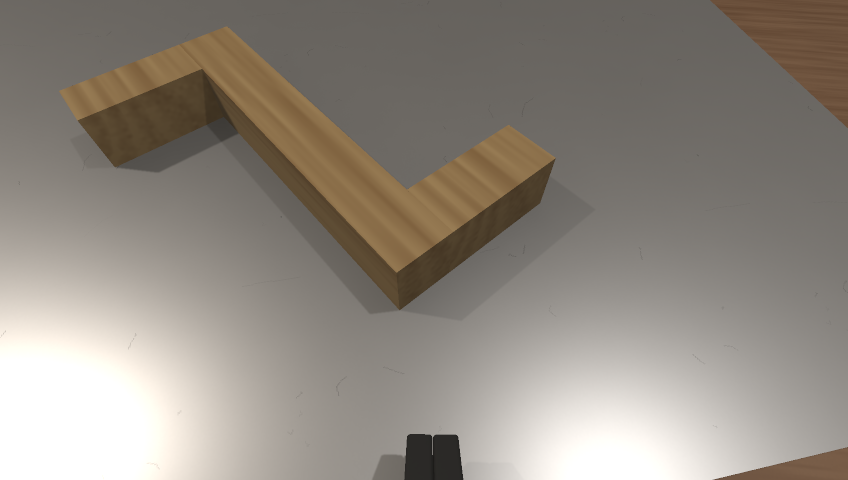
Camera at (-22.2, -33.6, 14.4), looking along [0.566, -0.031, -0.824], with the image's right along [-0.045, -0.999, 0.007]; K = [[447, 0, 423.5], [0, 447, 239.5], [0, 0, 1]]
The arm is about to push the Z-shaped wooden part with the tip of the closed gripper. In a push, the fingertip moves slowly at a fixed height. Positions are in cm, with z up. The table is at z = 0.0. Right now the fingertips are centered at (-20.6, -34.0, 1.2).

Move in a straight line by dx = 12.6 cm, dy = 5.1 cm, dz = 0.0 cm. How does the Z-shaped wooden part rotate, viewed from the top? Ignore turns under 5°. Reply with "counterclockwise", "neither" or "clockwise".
counterclockwise

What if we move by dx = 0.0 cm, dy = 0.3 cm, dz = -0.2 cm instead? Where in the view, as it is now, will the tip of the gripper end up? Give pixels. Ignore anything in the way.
(419, 475)

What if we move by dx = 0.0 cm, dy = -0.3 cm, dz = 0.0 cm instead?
(444, 472)

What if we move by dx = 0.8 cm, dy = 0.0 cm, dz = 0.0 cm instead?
(429, 439)

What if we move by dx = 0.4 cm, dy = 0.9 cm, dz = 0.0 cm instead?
(396, 459)
